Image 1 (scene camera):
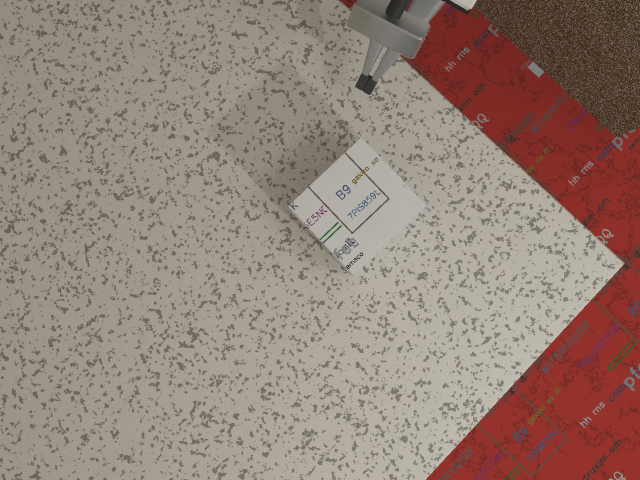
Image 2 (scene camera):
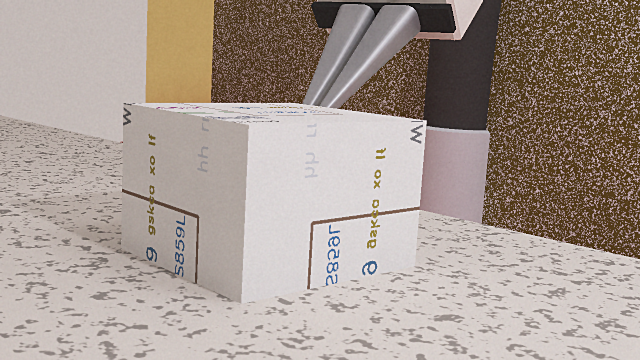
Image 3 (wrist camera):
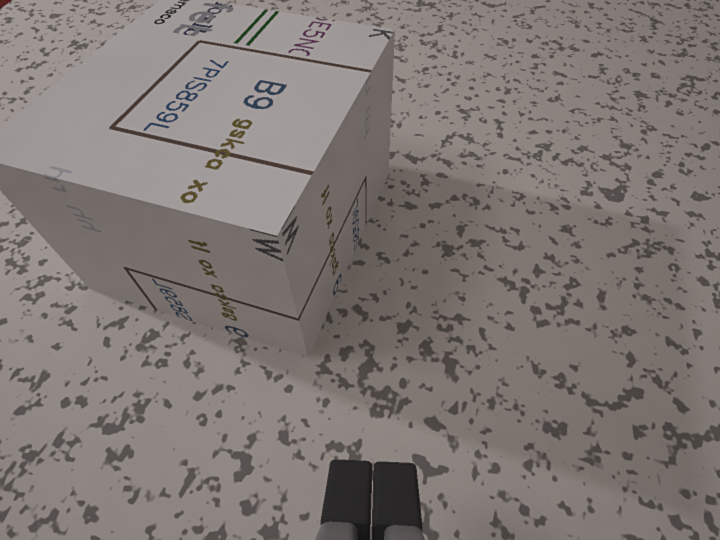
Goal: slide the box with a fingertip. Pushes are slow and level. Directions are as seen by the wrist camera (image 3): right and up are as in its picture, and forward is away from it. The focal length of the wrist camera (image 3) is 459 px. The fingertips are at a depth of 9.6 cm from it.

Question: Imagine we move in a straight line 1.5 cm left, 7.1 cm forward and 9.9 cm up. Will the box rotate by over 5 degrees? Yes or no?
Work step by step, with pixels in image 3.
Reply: The push goes from (372, 476) to (325, 117).
In image 3, it goes mostly up.
The center of mass is at (233, 166). Projected to the push's height, it's at (225, 140).
The push's line passes right of the center of mass.
Pushing up, right of the center of mass, turns it counterclockwise.
Answer: Yes

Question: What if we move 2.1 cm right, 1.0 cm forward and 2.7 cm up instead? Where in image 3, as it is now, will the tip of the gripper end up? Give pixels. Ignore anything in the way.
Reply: (463, 340)
